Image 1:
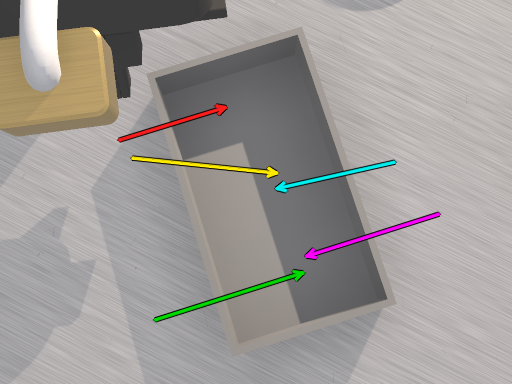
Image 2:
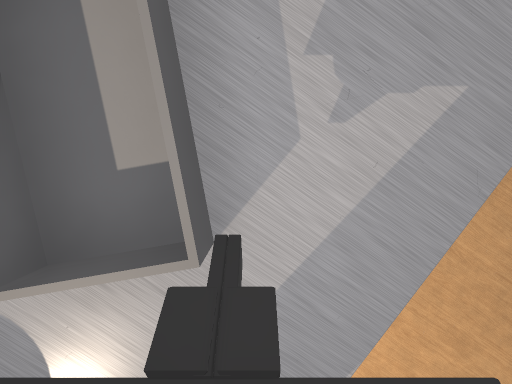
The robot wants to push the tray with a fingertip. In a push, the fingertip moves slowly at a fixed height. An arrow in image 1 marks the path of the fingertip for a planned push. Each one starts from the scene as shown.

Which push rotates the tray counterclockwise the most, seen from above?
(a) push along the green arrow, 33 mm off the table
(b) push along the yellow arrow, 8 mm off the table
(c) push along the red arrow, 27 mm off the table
(a)

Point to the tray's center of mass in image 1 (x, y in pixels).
(267, 192)
